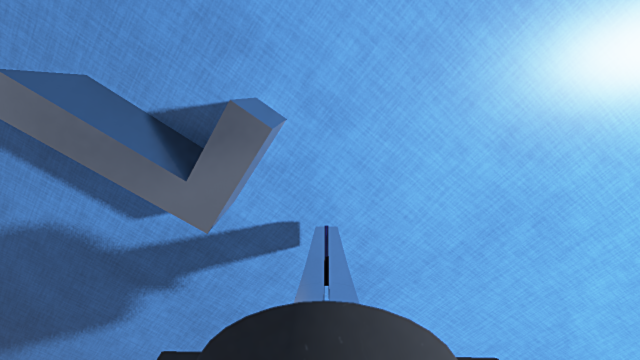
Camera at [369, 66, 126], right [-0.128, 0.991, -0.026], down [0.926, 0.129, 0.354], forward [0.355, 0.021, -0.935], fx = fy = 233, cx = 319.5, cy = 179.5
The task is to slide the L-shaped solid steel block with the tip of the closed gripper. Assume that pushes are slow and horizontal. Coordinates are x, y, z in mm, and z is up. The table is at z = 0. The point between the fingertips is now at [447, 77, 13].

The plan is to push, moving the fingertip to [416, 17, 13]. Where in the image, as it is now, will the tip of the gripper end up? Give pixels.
[220, 173]

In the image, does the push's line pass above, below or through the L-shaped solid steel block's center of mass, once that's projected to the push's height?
Through it

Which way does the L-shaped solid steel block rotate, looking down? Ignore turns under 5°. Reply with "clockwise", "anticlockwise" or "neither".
neither
